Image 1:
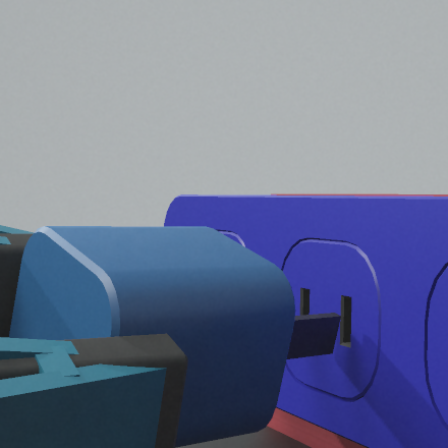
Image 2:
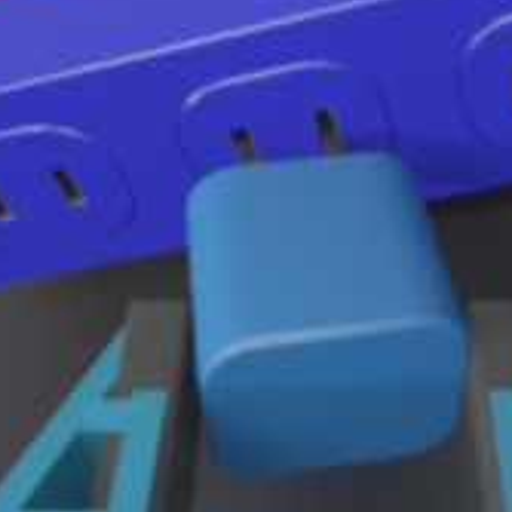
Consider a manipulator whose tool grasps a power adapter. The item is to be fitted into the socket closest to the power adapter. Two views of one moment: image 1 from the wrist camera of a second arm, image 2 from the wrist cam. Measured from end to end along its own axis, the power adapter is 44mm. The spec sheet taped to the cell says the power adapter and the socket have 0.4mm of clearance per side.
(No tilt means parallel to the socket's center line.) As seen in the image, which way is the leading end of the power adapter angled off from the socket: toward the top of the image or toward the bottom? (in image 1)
top
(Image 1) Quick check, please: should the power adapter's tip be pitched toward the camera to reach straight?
Yes
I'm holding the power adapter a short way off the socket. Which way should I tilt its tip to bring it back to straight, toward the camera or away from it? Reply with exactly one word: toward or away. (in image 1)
toward
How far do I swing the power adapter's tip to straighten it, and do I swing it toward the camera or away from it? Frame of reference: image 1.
9.4°, toward the camera
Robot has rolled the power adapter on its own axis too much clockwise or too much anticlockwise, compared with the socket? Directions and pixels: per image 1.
clockwise
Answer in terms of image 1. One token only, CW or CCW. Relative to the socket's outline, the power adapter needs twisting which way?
CCW
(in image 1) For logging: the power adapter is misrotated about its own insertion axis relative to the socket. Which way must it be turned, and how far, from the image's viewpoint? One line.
counterclockwise 16.0 degrees
